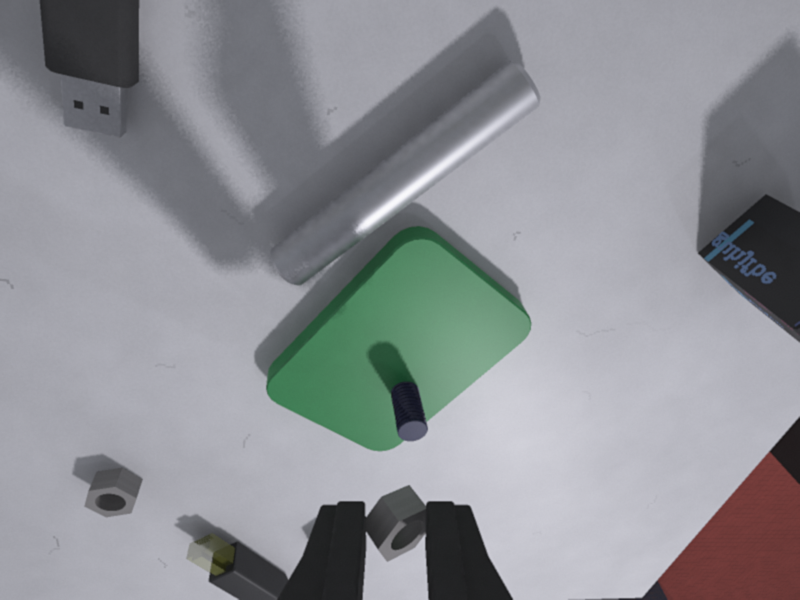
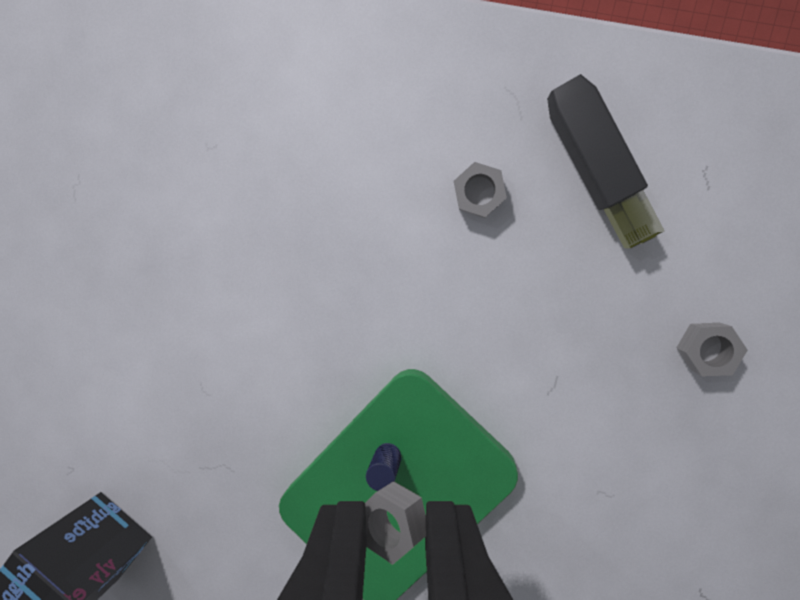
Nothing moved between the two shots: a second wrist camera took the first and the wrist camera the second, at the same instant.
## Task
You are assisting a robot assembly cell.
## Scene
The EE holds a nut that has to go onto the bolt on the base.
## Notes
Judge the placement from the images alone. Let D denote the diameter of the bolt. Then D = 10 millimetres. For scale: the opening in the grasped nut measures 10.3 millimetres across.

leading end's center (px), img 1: [389, 510]
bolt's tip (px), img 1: [412, 431]
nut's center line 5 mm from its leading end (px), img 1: [399, 524]
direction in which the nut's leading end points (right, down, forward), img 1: [-0.56, -0.48, 0.68]
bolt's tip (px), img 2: [380, 478]
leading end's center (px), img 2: [402, 515]
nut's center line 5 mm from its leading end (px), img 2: [391, 522]
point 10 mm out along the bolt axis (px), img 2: [374, 492]
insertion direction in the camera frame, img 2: [0.13, -0.10, 0.99]
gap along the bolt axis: 25.0 mm
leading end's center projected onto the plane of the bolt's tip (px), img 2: [411, 474]
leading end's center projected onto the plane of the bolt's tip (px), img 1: [380, 438]
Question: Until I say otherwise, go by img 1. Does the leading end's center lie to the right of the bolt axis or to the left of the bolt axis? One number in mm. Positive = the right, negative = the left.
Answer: -10.5
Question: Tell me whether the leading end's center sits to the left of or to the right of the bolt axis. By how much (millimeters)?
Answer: left, 10.5 mm
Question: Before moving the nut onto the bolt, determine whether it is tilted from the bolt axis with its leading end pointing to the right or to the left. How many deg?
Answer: left, 26°
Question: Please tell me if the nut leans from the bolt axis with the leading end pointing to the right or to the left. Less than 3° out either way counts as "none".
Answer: left
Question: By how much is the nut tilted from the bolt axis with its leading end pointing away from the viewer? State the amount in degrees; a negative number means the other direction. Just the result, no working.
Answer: -5
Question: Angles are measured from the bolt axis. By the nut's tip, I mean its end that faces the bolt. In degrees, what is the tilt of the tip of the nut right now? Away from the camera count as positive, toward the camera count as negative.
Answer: -5°
